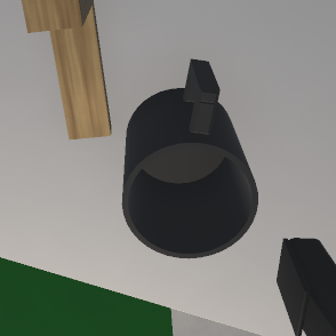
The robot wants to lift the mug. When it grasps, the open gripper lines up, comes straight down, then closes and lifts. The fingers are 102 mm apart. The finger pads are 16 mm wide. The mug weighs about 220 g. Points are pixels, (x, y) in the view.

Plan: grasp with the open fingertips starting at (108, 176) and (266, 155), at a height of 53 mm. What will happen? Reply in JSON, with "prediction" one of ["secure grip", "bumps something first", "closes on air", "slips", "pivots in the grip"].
{"prediction": "secure grip"}
